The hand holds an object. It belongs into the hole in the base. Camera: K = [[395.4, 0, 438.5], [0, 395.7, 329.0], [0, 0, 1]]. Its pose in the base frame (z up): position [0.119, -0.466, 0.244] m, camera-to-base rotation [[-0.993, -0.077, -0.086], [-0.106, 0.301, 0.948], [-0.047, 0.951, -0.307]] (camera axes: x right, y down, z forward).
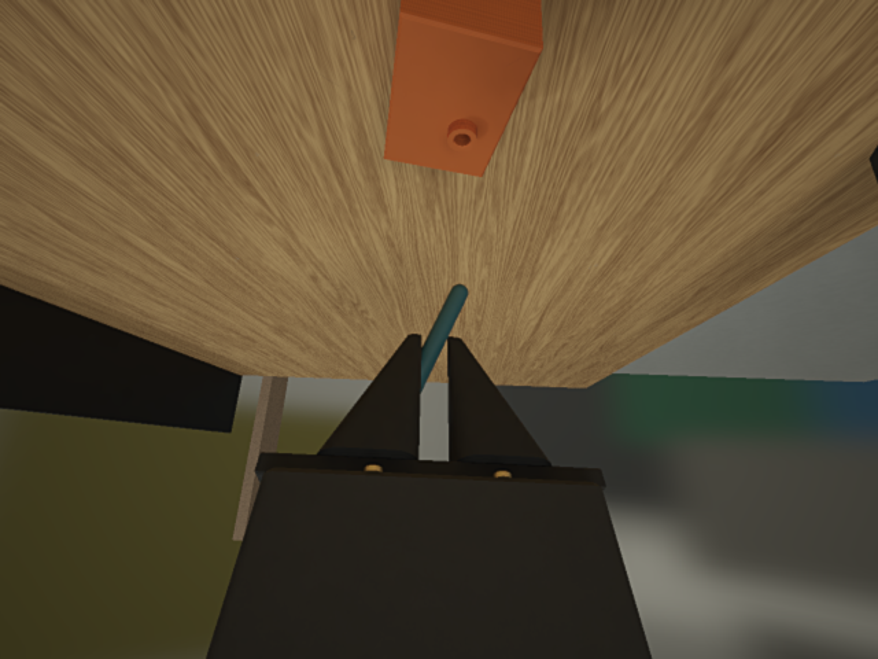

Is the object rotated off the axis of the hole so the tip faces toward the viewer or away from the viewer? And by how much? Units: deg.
1° toward

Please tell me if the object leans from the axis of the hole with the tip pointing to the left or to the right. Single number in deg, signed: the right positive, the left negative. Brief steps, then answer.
Tip at [463, 285]
30 mm back along its center line: [430, 352]
If it were straight, that would be at [460, 359]
The difference has a component of 30.8 px to the left
At about 2.67 px/mm, that's 30.8 / 2.67 = 11.5 mm
Its rear end leans asin(11.5 / 30) = 23° that way, so its tip points to the right
=> 23

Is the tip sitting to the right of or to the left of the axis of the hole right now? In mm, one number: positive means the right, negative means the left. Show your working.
Tip at [463, 285], hole at [462, 140]
Gap along the axis ≈ 72.5 mm
Pushed straight in, it lands at [467, 138]
Its miss has a component of 5.3 px to the right
Scale that way ≈ 2.2 px/mm
Offset = 5.3 / 2.2 = 2.4 mm
=> 2.4

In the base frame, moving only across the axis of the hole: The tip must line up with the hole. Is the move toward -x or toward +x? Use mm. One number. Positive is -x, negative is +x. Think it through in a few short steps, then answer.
Move to the right ≈ -2.4 mm, along [-0.99, -0.14, 0.00]
Move away from the viewer ≈ 1.5 mm, along [-0.14, 0.99, 0.00]
x: -2.4 × -0.99 + 1.5 × -0.14 = 2.2 mm
=> -2.2

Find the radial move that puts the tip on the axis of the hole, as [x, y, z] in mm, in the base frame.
[2.2, 1.8, 0.0]

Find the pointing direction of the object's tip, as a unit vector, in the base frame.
[-0.38, -0.07, -0.92]
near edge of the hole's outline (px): [462, 134]
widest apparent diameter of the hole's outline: 16 px
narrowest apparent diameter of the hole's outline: 12 px
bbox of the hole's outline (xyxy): [454, 134, 470, 146]
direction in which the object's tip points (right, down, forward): [0.43, -0.87, 0.25]
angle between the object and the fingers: 37°
